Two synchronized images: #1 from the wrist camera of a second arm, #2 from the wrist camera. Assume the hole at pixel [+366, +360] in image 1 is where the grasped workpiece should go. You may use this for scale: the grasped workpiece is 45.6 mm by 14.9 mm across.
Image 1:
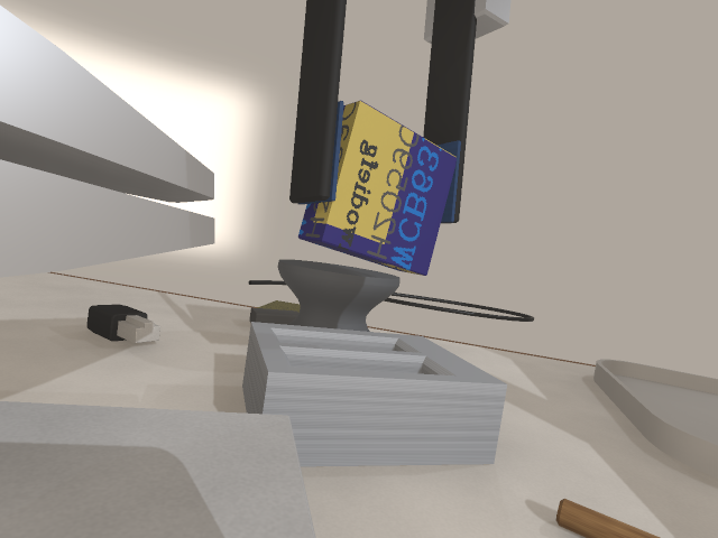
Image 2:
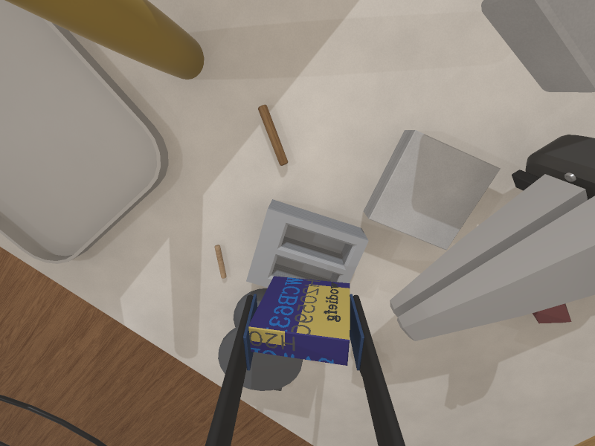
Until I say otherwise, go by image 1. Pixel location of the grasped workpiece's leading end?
(365, 258)
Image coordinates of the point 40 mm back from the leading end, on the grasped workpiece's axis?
(395, 145)
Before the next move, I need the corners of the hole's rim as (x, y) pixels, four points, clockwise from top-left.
(286, 348), (423, 357), (447, 373), (295, 364)
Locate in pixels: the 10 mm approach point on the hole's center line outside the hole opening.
(371, 329)
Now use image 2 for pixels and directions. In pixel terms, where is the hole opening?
(316, 247)
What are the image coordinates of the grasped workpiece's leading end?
(310, 289)
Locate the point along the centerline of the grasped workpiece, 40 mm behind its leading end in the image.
(298, 339)
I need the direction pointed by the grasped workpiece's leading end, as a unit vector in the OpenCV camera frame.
[0.18, -0.35, 0.92]
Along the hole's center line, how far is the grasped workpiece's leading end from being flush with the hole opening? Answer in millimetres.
31 mm
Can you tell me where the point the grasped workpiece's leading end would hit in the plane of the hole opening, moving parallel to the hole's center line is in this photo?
(310, 265)
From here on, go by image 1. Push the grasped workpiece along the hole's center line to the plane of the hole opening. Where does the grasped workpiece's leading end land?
(351, 347)
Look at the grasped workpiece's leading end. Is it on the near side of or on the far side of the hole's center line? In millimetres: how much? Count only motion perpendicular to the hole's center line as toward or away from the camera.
far side, 14 mm
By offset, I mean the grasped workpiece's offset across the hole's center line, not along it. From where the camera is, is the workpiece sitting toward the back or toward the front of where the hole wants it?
back
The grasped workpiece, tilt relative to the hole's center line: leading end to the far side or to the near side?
near side
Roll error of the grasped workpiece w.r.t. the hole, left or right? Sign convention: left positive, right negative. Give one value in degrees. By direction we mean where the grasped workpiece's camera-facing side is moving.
-18.2
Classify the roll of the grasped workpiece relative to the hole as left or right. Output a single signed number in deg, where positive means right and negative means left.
18.2
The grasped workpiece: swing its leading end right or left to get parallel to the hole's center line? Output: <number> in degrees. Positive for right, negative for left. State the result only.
6.3
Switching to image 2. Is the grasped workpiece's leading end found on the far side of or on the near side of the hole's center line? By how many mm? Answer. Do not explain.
far side, 14 mm
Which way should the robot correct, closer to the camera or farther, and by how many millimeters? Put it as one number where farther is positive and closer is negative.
-14 mm
